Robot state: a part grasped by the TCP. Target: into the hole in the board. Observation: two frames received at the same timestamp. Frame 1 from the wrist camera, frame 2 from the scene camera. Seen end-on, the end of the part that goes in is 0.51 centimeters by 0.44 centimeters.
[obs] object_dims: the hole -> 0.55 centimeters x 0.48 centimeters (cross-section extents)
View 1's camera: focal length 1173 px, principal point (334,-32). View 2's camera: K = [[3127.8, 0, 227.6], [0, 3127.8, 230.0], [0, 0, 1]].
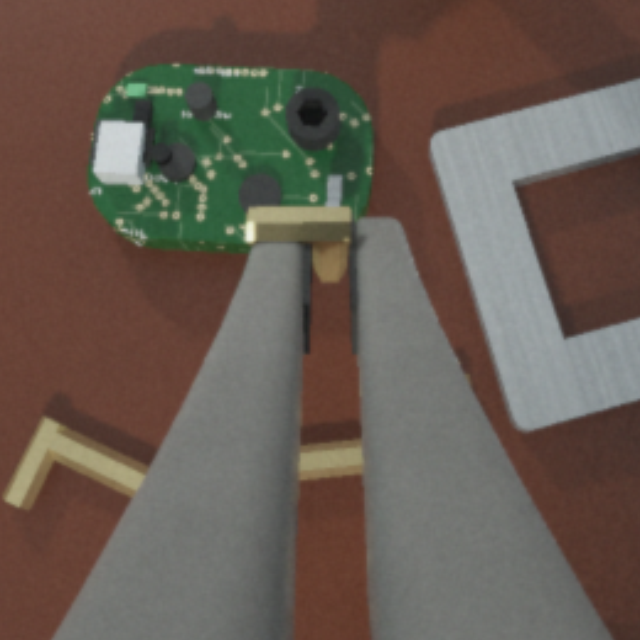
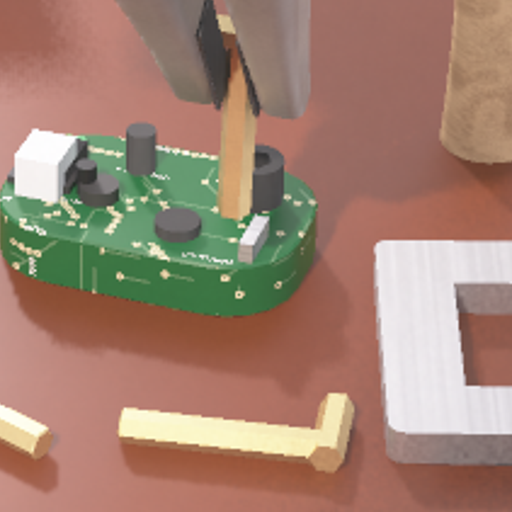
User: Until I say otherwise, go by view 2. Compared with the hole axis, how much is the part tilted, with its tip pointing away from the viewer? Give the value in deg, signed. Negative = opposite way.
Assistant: 1
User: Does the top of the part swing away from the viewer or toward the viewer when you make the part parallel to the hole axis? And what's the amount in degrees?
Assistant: 1° away
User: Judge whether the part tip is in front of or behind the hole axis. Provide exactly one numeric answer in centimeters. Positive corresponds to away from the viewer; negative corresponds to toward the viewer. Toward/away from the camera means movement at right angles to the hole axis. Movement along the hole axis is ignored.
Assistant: -2.8
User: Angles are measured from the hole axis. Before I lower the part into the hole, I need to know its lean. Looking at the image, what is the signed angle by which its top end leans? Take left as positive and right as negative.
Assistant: -2°
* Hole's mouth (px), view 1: (312,112)
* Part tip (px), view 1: (330,267)
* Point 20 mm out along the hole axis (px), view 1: (306,72)
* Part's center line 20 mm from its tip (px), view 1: (330,242)
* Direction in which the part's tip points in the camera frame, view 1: [0.00, 0.41, 0.91]
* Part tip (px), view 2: (233,211)
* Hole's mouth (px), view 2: (255,159)
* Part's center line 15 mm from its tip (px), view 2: (238,126)
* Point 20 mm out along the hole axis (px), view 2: (258,48)
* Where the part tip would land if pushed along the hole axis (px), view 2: (232,254)
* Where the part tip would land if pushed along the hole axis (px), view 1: (331,276)
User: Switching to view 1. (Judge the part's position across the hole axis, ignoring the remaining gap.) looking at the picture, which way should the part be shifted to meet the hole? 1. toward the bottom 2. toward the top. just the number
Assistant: 2
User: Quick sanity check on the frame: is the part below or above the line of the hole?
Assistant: Below
